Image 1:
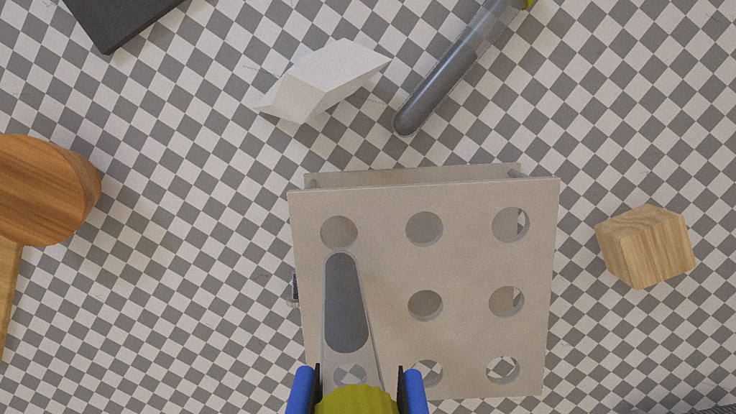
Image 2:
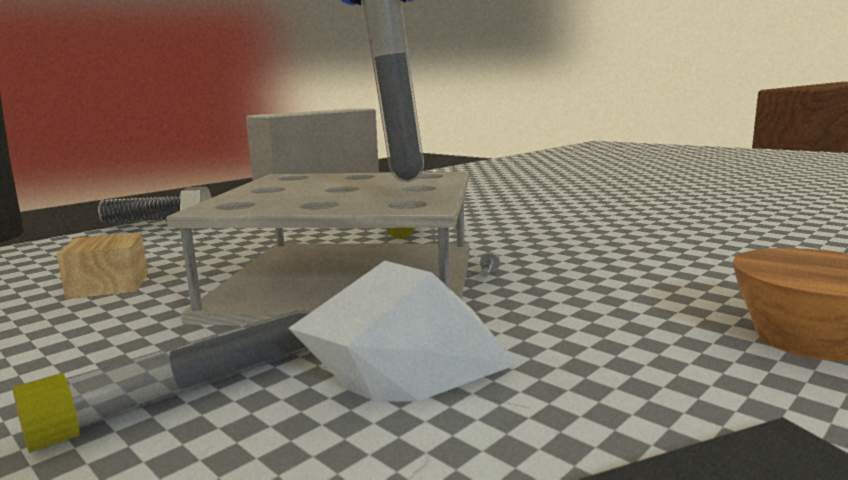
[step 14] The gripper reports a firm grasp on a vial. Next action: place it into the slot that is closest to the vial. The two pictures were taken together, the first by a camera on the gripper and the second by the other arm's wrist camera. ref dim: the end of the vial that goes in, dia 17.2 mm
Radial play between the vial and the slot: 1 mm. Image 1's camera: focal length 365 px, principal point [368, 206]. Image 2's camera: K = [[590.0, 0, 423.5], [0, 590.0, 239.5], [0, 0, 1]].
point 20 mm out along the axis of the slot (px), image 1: [335, 248]
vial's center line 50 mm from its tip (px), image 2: [393, 76]
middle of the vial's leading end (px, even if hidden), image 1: [339, 260]
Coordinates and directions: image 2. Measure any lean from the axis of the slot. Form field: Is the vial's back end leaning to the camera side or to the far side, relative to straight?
The back end leans 2° to the far side.
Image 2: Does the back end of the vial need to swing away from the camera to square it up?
No
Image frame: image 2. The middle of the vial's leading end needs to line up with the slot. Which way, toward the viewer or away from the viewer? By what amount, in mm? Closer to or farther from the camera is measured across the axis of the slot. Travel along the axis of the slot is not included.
toward, 10 mm
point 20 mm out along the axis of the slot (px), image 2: [405, 162]
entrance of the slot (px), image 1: [338, 233]
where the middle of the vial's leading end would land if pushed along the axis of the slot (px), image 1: [341, 253]
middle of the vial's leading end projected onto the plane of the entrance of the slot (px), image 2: [409, 200]
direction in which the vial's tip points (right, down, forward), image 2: [0.14, 0.96, 0.23]
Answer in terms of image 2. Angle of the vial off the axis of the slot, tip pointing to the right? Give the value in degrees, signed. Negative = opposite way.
6
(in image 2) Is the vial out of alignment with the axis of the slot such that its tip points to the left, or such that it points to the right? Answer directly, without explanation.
right
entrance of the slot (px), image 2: [407, 204]
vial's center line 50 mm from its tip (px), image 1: [345, 318]
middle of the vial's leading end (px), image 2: [409, 181]
